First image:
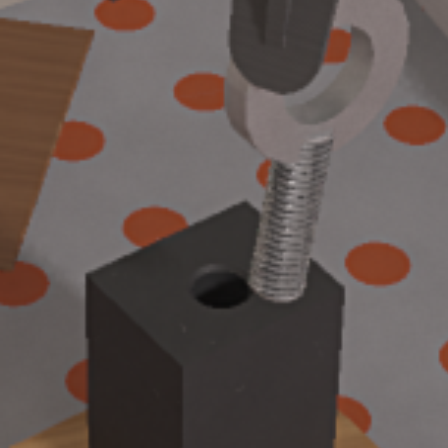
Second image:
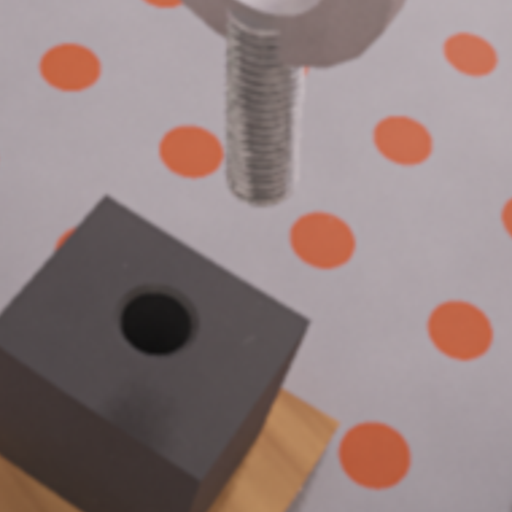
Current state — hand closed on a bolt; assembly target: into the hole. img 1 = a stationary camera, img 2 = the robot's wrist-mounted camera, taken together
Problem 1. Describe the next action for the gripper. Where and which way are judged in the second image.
Tilt the bolt's upper end 8.9° to the right and 2.6° nearer to the camera, pivoting on its tip. Move the bolt 9.3 mm to the left and 17.2 mm nearer to the camera. Then slide it straight in.
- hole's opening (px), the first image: [220, 286]
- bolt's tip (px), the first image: [276, 285]
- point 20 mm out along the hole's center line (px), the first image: [223, 200]
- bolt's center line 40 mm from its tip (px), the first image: [313, 89]
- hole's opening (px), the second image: [156, 320]
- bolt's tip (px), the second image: [261, 180]
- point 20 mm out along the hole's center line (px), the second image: [170, 250]
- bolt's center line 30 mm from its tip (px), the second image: [266, 25]
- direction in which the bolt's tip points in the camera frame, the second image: [-0.03, 0.75, 0.66]
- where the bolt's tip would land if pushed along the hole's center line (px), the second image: [244, 238]
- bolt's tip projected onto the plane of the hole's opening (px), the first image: [273, 352]
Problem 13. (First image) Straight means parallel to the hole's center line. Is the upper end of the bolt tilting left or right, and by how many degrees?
Right, 6.8 degrees
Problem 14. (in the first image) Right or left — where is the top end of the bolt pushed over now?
It is pushed over to the right.
